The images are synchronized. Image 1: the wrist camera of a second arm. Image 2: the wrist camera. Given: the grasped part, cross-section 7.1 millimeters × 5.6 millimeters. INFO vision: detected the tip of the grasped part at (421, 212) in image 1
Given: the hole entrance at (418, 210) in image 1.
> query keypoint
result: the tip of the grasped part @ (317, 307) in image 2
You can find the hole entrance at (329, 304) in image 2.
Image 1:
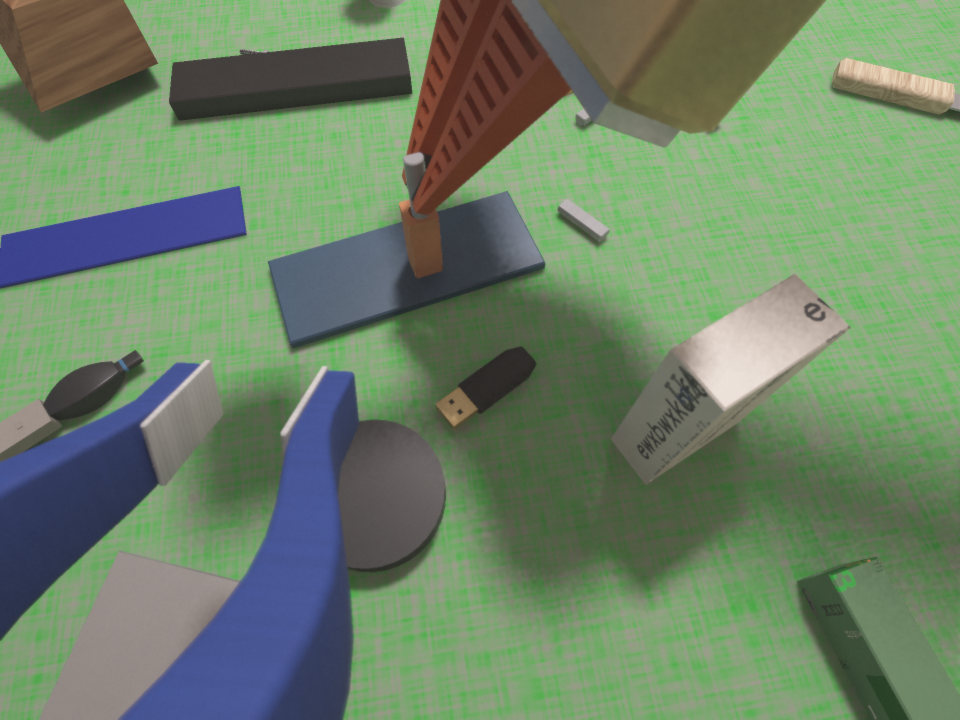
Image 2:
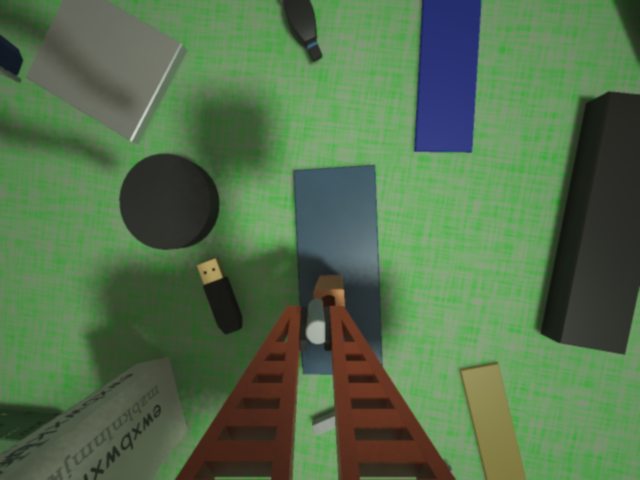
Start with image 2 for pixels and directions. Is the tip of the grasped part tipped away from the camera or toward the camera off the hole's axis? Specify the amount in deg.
1.1 deg away
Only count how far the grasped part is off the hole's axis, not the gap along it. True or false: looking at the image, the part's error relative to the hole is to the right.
False
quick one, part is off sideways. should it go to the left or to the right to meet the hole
to the right
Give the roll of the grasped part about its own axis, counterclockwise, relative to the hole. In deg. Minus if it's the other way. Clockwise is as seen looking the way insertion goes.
-2.5
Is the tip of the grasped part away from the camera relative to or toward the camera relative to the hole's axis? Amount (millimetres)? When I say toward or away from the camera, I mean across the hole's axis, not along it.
0.8 mm away
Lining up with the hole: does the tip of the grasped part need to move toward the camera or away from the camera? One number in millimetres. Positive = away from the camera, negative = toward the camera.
-0.8
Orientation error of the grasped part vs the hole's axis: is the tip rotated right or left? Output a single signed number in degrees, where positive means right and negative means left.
-4.7
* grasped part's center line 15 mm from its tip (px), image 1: (416, 181)
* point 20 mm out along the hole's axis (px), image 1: (413, 171)
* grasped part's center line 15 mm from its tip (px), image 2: (317, 320)
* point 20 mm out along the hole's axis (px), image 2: (327, 322)
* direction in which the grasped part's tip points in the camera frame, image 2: [0.00, -0.03, 1.00]
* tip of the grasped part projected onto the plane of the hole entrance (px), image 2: (317, 304)
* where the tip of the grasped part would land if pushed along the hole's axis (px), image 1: (422, 218)
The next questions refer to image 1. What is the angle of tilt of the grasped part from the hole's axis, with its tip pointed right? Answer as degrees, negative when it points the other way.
1.1
